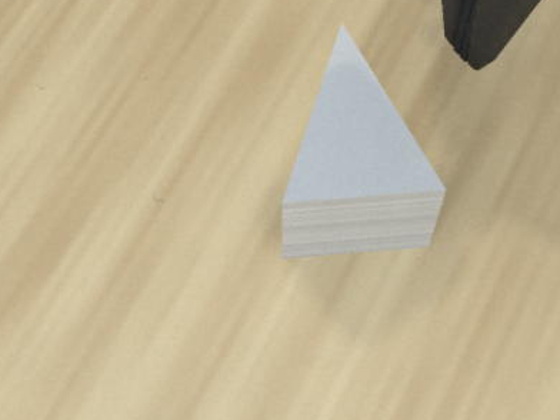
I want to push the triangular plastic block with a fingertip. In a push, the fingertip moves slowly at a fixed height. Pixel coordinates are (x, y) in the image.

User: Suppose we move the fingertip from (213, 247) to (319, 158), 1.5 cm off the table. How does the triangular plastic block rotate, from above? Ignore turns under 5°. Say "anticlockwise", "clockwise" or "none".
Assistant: none
